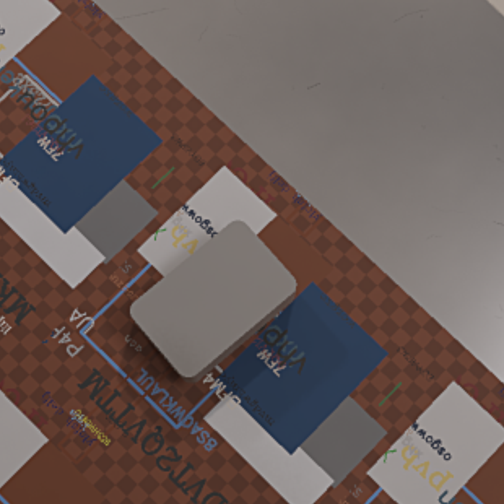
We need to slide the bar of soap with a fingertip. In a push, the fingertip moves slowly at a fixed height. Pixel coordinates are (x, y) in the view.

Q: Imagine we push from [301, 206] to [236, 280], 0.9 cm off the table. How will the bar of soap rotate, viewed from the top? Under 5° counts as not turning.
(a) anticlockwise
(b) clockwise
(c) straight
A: c
